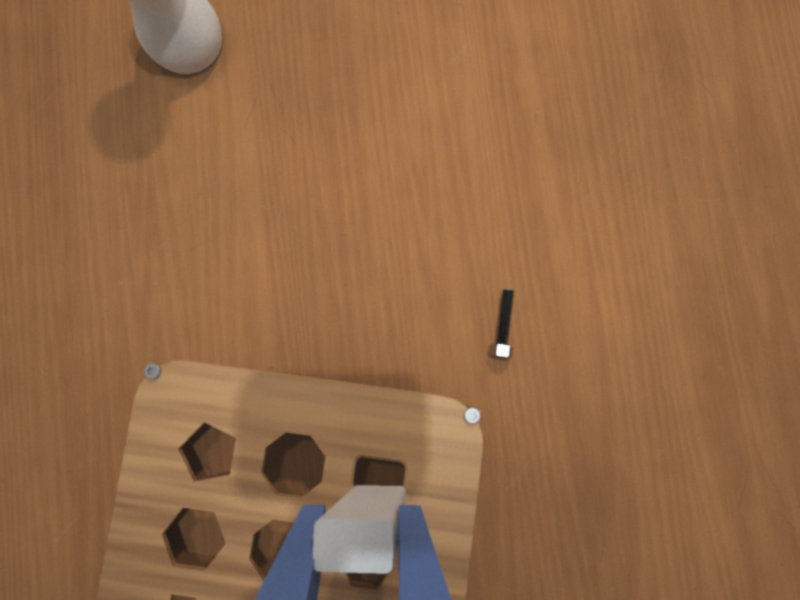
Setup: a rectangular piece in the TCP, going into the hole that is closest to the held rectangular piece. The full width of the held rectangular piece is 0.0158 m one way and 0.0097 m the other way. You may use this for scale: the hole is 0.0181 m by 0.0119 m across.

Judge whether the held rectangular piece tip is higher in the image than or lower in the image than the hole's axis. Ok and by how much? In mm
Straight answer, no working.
0.3 mm lower
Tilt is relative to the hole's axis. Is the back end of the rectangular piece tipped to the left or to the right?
left
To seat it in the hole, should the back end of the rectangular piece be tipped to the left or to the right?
right
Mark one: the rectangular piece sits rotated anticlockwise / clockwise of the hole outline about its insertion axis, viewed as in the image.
anticlockwise
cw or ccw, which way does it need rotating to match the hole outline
cw
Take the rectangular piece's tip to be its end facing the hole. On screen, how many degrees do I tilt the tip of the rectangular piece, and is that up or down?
6°, up
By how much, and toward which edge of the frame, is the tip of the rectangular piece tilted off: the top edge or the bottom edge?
6° toward the bottom edge
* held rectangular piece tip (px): (378, 503)
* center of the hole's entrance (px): (378, 477)
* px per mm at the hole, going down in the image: 2.9
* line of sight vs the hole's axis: 13°
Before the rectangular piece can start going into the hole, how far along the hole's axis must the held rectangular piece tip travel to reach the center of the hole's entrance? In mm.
Can't tell exactly from nearly end-on: roughly 19 to 40 mm. A look from the side would help.
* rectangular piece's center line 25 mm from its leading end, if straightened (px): (374, 531)
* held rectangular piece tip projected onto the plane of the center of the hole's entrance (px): (383, 478)
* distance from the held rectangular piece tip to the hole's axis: 1.6 mm
